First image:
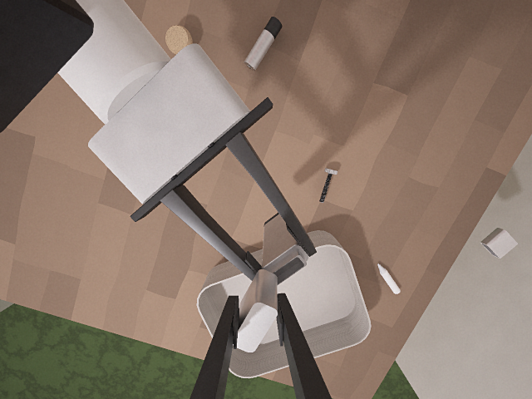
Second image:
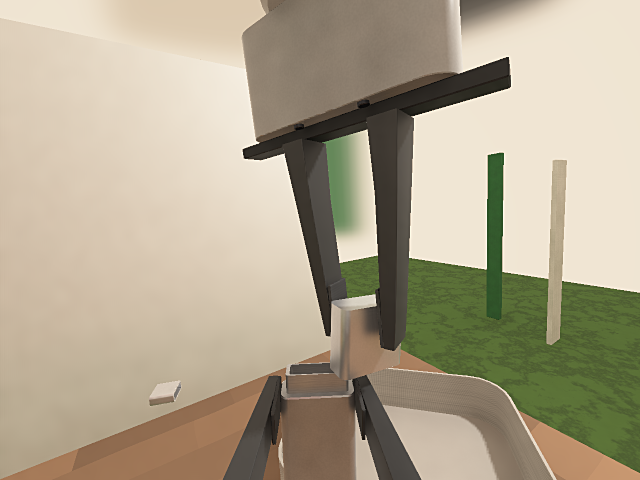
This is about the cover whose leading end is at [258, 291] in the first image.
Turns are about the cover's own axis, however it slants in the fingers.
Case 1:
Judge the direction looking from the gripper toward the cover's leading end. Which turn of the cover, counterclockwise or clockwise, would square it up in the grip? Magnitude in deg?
counterclockwise, 26.9°
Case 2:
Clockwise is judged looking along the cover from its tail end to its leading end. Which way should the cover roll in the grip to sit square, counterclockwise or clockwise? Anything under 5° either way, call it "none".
counterclockwise
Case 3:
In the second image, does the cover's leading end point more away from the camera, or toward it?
away
